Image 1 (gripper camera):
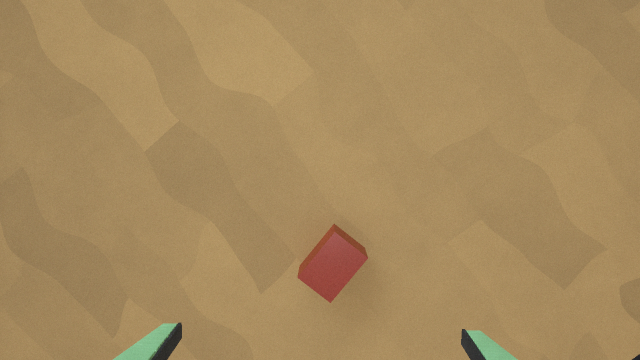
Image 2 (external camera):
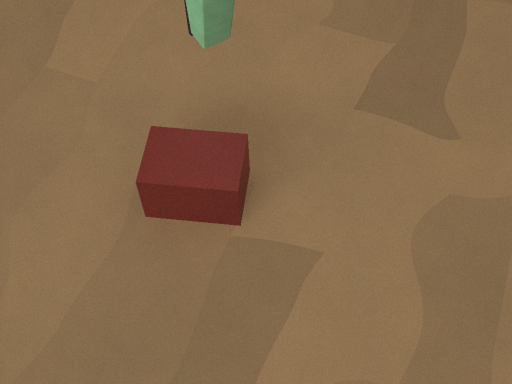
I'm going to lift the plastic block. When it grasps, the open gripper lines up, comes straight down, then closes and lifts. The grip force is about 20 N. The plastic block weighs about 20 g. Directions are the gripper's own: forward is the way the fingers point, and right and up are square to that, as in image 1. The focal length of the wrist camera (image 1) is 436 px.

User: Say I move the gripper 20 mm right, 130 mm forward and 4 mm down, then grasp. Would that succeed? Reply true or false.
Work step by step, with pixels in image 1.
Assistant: Open fingertips: [276, 243] and [429, 246]
Their height above the table: 7 mm
Way in: clear.
The fingers overlap it by 16 mm from their tips.
They meet a corner or a slope.
That's too steep for friction to hold.
Answer: false

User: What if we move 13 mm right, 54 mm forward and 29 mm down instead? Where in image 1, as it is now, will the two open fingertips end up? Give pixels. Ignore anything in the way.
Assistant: [245, 336] and [449, 340]

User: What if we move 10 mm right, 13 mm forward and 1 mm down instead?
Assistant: [220, 317] and [477, 323]

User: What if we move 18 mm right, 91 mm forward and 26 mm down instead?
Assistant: [266, 299] and [440, 303]

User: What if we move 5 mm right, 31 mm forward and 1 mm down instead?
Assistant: [217, 298] and [450, 303]
